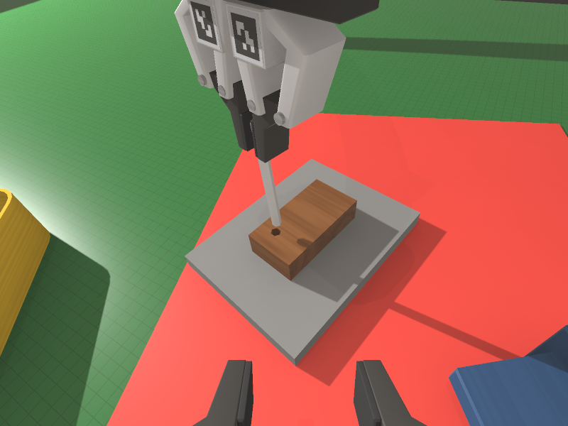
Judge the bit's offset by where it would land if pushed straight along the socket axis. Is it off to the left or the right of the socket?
right

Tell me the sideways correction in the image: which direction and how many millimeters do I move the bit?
Left, 1.5 mm

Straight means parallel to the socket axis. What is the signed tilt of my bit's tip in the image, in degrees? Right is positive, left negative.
2°

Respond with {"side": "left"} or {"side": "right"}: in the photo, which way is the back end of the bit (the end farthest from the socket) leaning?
{"side": "left"}

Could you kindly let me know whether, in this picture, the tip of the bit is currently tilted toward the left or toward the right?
The tip is tilted toward the right.

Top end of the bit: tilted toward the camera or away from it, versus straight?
Toward
